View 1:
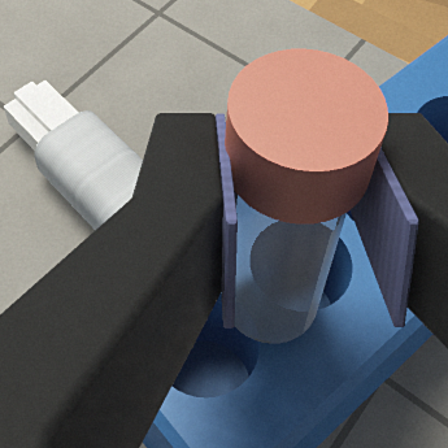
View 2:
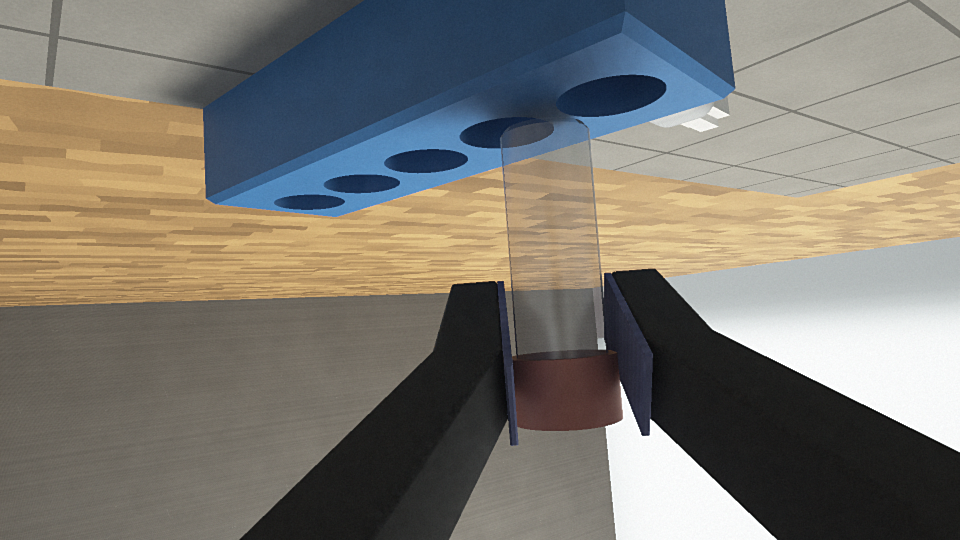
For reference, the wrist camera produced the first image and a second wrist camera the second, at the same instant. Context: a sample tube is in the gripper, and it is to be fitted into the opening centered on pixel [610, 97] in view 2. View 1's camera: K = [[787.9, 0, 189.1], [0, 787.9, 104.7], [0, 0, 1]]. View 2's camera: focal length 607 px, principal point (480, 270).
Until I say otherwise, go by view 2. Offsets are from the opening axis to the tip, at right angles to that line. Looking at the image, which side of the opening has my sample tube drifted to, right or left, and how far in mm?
Left, 11.6 mm
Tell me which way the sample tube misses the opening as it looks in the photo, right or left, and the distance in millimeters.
Left, 11.6 millimeters
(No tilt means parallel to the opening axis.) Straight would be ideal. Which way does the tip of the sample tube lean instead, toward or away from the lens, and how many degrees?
Toward the lens, 2°
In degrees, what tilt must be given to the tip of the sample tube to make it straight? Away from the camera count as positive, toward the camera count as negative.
+2°
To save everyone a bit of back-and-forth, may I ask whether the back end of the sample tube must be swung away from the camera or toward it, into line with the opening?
Toward
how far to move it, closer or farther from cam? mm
closer, 4.3 mm
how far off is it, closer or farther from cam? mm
farther, 4.3 mm
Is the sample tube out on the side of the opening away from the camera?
Yes
